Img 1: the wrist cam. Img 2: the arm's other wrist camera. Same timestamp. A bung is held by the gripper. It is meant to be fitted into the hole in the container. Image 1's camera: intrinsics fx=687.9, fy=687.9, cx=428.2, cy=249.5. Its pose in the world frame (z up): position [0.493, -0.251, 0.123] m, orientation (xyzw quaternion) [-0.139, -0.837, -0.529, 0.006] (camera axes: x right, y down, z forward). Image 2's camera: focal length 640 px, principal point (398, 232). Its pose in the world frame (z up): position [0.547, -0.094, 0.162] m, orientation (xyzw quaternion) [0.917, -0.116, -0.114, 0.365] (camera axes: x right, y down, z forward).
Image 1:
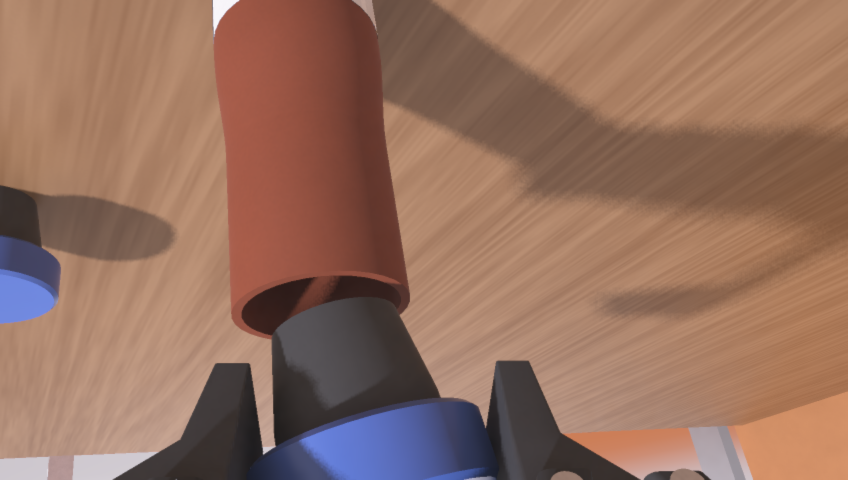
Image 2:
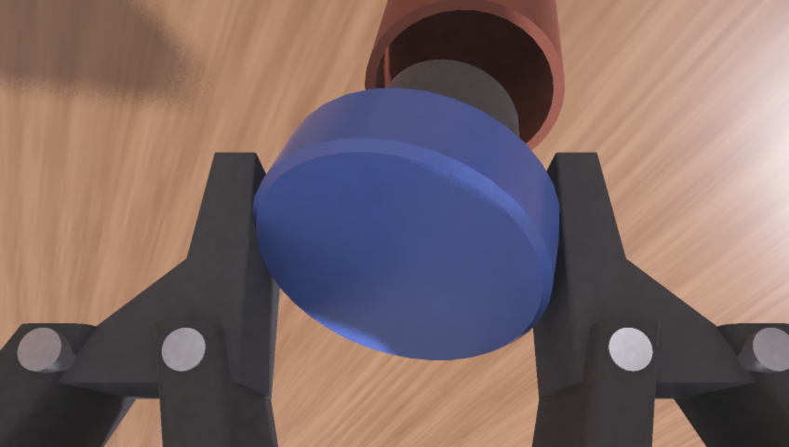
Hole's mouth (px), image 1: (322, 309)
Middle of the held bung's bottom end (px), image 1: (335, 326)
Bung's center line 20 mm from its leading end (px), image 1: (365, 443)
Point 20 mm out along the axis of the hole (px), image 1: (334, 424)
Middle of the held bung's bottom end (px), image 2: (448, 122)
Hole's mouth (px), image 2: (462, 94)
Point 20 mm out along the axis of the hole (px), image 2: (454, 177)
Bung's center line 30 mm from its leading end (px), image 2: (395, 264)
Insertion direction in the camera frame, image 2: [0.12, -0.70, 0.71]
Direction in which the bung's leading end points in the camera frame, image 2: [0.26, -0.68, 0.68]
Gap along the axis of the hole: 4.3 mm
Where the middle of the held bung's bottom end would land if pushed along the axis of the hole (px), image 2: (450, 107)
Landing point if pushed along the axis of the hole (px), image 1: (332, 303)
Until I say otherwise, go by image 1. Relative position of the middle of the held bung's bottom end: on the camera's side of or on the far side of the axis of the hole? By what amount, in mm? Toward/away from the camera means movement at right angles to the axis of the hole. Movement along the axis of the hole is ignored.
Camera's side, 2.4 mm
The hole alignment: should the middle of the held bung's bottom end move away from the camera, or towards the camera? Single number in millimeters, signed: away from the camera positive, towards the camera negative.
2.4
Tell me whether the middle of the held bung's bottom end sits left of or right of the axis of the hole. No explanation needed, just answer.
Right
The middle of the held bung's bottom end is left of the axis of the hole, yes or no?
No
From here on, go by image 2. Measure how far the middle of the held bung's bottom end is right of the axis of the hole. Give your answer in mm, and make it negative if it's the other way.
-1.7
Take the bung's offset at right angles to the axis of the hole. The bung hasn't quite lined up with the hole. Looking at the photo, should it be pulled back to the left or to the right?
It should be pulled back to the right.
